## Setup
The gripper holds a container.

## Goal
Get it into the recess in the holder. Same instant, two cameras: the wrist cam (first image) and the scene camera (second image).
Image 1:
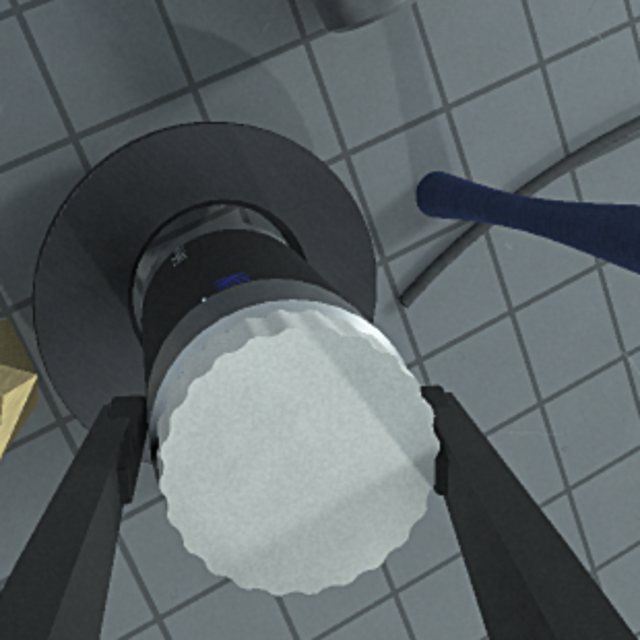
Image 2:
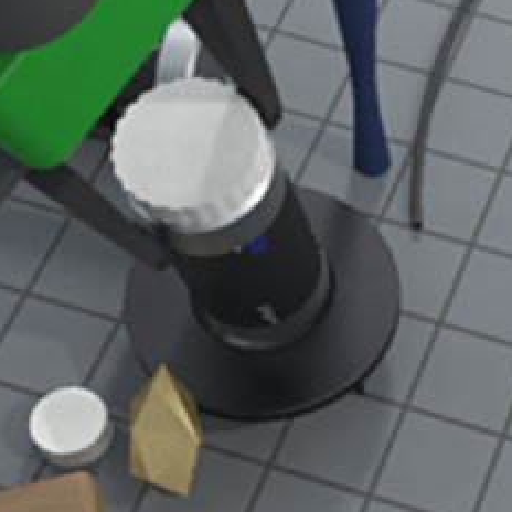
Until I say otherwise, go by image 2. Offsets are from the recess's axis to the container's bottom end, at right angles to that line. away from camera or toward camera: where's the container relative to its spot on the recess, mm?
toward camera, 2.2 mm

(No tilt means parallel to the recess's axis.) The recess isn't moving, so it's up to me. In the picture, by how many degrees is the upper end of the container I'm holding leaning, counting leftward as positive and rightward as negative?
8°

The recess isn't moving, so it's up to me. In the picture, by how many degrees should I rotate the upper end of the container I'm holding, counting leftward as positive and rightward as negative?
-8°

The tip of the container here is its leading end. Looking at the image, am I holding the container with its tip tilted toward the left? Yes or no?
No

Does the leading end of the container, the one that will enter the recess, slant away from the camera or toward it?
away

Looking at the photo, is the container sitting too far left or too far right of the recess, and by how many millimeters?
Too far right, 1.3 mm

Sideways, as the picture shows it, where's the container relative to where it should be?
Too far right

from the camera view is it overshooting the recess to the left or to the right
to the right
